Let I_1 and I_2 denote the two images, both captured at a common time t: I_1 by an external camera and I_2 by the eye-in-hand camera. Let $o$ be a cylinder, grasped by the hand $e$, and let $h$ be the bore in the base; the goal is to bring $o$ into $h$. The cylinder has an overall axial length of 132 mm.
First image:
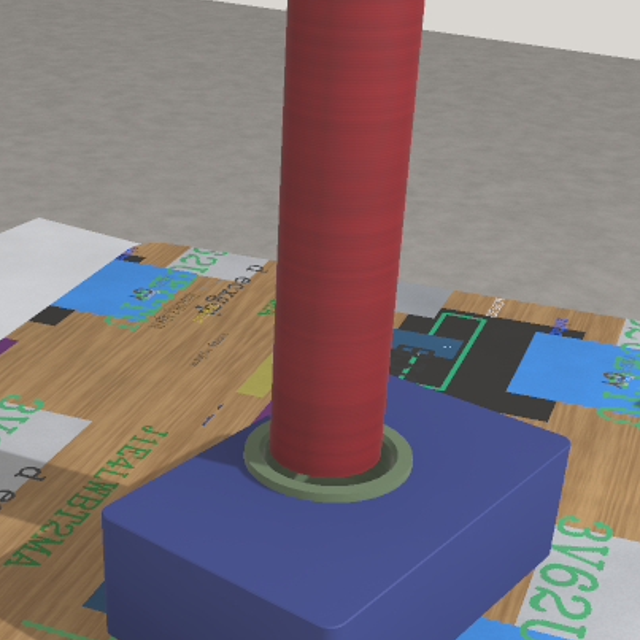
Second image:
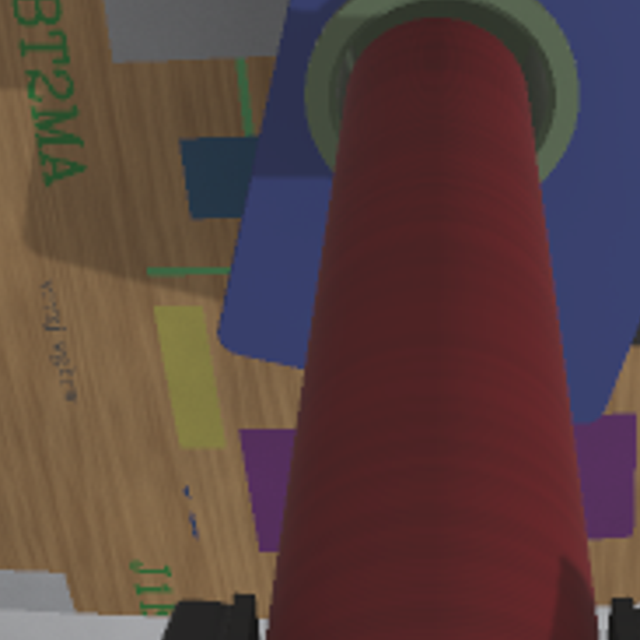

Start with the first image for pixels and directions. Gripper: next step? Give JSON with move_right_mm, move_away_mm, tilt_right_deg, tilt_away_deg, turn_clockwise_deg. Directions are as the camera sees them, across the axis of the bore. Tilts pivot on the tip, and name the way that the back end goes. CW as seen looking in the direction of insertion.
{"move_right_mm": 0.9, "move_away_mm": -0.1, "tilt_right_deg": 0, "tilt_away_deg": 0, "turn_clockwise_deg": 0}
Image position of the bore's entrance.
(328, 450)
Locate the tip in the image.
(325, 449)
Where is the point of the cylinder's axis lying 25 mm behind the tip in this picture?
(330, 363)
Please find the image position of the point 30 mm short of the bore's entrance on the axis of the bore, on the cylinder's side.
(335, 345)
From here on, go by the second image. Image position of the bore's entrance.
(441, 101)
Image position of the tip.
(436, 102)
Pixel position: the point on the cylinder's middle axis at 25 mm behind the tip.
(436, 175)
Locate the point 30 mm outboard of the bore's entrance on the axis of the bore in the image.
(441, 190)
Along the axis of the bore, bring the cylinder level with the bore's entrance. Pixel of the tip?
(436, 102)
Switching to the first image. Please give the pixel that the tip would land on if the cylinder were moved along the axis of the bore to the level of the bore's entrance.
(324, 449)
